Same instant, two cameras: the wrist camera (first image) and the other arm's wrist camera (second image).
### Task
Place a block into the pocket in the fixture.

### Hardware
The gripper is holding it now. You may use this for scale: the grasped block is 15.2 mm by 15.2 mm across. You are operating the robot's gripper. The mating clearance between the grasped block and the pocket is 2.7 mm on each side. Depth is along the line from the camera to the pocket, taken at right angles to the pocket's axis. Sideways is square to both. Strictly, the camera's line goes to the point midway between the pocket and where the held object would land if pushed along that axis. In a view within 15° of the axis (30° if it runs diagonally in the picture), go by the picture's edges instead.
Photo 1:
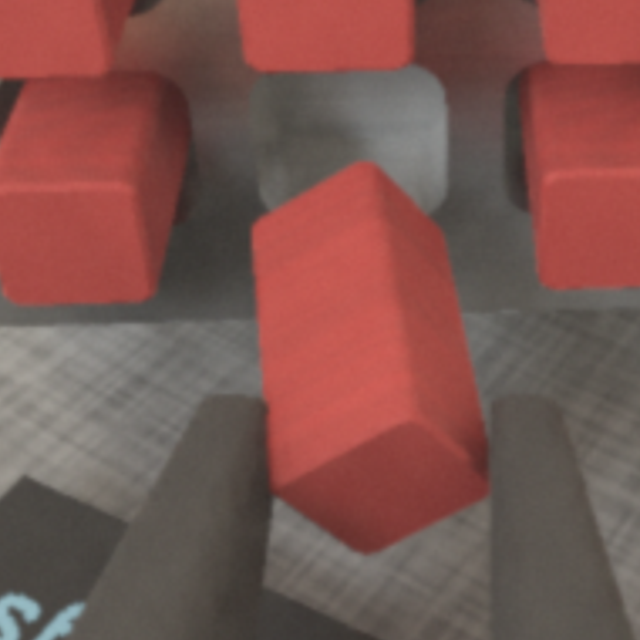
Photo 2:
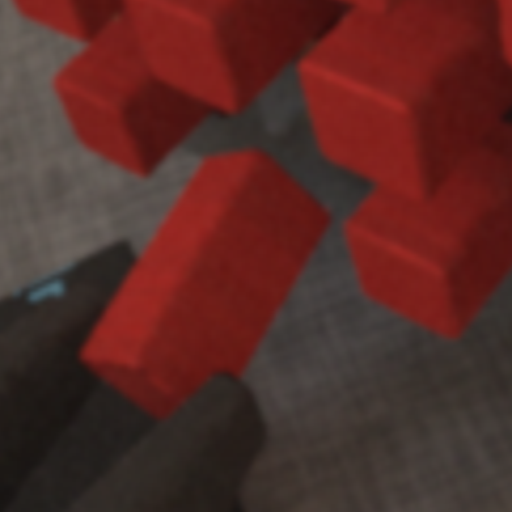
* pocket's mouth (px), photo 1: (350, 146)
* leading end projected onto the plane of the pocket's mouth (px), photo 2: (316, 135)
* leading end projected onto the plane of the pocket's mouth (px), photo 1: (352, 171)
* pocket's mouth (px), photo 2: (311, 118)
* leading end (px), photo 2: (269, 186)
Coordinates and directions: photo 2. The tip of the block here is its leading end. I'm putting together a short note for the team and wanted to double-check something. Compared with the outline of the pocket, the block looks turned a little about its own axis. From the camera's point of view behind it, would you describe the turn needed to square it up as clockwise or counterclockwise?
Clockwise
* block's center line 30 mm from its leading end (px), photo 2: (153, 377)
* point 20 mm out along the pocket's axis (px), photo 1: (342, 267)
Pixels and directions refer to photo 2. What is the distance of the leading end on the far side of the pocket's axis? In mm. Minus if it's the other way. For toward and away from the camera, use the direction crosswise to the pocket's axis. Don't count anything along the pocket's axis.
2.7
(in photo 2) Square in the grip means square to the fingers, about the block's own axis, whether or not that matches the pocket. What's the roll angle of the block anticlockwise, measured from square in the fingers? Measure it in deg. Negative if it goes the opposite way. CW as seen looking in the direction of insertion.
31
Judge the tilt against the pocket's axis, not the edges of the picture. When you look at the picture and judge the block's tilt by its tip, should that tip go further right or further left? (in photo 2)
The tip should go further right.
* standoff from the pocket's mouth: 10.2 mm
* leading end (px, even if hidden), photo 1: (349, 230)
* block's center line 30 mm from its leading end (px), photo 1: (383, 469)
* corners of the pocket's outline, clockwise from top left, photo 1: (244, 67), (444, 62), (448, 218), (263, 223)
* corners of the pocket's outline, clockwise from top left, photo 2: (238, 40), (358, 91), (383, 195), (271, 142)
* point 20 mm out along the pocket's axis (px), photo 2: (215, 222)
